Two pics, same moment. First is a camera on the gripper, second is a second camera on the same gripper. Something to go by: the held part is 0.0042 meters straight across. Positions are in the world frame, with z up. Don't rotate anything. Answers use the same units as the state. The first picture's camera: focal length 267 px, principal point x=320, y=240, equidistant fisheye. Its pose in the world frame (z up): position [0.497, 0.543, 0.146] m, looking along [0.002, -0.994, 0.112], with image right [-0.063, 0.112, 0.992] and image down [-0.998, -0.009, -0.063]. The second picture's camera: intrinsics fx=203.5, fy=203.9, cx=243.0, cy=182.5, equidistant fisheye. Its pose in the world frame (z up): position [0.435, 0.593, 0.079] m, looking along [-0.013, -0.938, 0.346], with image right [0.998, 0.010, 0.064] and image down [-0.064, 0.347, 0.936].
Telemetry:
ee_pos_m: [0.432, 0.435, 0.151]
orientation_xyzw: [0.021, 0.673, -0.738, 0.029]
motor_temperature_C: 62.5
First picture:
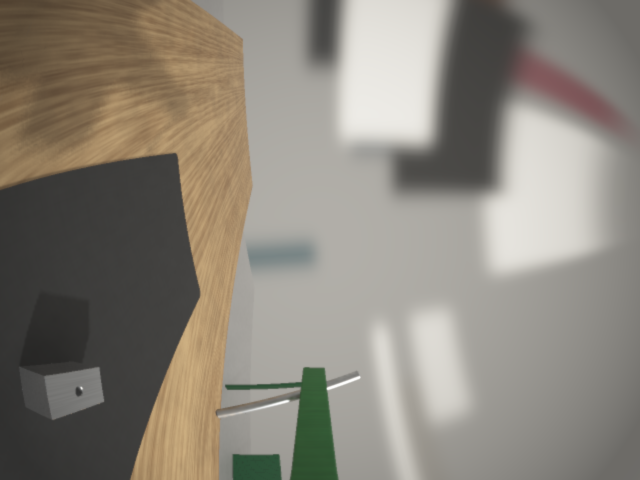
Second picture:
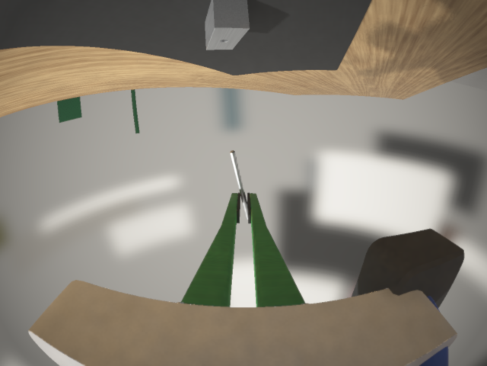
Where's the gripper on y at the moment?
0.435 m
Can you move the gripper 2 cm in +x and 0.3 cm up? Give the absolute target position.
[0.452, 0.435, 0.154]
